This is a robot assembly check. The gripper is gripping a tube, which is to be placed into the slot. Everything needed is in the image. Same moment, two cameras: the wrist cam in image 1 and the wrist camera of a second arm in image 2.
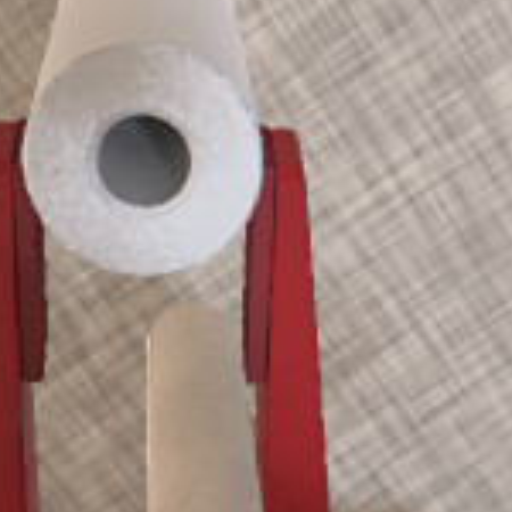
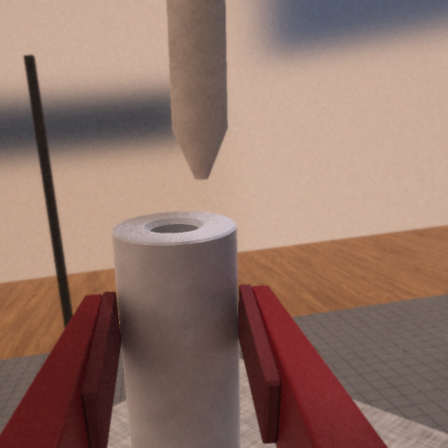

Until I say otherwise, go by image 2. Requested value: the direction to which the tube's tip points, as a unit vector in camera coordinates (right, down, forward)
[0.03, 0.97, 0.25]

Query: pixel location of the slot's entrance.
(174, 225)

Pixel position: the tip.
(201, 178)

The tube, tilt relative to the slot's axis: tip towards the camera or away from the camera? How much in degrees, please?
0 degrees

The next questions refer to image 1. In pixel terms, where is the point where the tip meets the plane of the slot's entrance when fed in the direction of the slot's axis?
(191, 280)

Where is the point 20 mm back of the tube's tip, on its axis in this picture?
(198, 402)

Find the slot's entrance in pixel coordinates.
(143, 164)

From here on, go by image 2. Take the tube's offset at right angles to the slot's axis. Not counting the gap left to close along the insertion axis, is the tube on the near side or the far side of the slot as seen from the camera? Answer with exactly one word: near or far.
near

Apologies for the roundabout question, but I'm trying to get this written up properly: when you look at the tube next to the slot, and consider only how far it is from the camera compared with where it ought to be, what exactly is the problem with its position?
It's too close to the camera

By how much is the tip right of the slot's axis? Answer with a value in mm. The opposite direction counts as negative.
4.9

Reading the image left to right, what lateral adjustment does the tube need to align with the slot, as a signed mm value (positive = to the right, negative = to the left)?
-4.9 mm

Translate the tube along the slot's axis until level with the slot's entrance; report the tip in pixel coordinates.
(203, 241)

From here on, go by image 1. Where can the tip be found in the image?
(192, 316)

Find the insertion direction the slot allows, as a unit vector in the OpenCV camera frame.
[-0.10, -0.48, 0.87]

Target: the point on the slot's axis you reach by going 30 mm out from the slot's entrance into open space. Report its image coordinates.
(140, 270)

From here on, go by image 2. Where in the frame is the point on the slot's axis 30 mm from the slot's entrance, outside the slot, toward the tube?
(165, 50)

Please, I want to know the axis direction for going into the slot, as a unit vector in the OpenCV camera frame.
[0.04, 0.97, 0.26]

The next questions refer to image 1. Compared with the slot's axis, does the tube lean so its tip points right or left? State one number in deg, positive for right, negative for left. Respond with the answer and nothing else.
0
